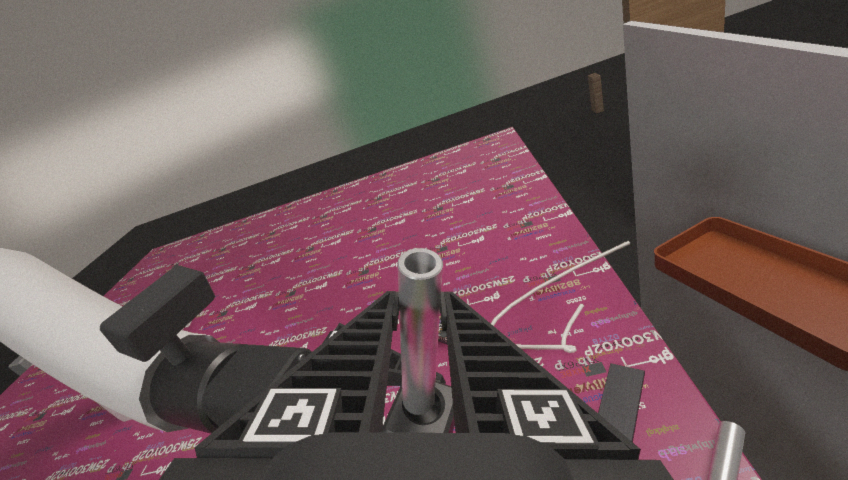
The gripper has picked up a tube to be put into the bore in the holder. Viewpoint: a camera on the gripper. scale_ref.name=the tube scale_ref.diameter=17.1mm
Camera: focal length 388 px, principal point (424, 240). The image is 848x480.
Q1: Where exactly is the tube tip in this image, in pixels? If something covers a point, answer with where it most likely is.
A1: (418, 399)
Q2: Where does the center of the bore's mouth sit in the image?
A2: (423, 403)
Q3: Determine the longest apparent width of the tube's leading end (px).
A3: 32 px
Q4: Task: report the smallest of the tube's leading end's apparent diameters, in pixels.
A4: 30 px
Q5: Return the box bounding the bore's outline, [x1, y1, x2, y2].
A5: [405, 386, 441, 421]
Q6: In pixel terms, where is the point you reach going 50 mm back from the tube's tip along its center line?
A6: (419, 343)
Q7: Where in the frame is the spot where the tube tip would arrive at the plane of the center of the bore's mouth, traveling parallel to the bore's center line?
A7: (418, 399)
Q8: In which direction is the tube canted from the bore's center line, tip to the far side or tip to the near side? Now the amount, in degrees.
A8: 0°
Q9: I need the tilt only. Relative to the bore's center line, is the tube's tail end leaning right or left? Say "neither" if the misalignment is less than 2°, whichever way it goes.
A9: neither
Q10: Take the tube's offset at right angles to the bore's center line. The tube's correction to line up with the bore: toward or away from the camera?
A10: Toward
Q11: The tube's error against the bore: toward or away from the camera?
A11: Away
